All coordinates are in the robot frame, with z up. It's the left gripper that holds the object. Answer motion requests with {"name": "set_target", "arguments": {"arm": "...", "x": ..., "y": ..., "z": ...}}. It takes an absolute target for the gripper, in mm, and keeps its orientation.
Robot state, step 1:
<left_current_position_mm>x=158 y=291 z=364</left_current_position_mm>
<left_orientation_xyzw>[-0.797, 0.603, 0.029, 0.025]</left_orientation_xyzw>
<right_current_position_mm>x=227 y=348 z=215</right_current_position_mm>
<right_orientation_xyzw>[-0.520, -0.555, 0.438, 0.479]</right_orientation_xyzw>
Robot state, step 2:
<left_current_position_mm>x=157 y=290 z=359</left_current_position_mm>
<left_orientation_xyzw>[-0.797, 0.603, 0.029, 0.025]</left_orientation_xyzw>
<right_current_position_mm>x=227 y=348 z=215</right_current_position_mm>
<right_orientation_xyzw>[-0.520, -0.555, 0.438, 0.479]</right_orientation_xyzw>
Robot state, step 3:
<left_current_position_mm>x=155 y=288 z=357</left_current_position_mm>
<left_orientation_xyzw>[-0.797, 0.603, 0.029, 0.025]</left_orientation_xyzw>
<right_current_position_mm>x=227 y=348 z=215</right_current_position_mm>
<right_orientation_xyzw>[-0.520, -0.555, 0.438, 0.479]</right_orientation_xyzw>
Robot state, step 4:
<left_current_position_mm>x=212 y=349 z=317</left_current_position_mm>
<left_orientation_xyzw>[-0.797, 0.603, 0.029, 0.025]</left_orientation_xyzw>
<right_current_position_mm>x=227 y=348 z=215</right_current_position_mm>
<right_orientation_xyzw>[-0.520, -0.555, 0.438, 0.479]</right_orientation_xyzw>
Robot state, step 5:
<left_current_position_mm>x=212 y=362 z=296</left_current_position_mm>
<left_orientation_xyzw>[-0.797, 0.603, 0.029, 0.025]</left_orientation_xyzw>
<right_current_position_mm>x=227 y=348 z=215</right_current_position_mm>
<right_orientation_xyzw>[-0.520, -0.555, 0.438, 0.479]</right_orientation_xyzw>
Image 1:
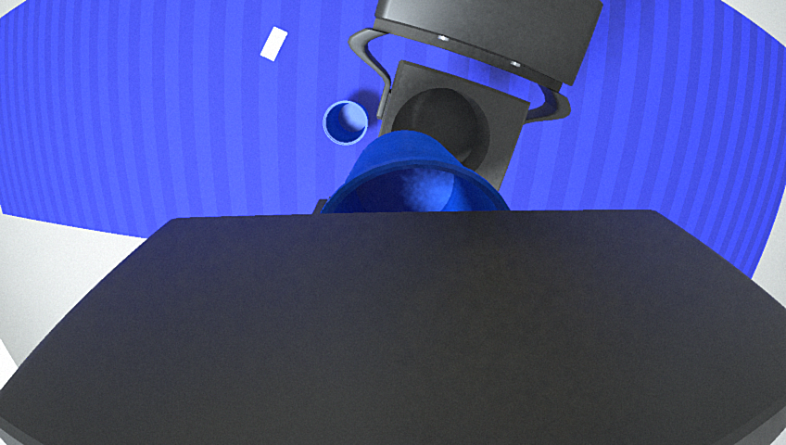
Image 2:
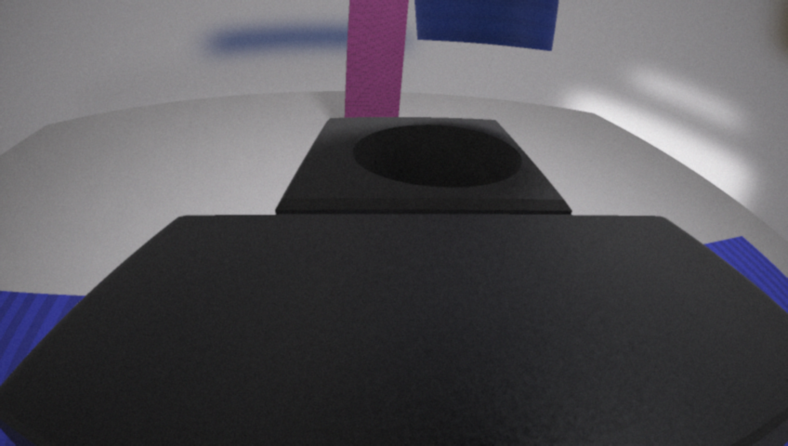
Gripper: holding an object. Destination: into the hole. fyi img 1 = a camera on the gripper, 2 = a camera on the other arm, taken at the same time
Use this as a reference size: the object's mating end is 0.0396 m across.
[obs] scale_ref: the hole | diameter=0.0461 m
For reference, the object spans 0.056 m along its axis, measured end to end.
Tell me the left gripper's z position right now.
296 mm
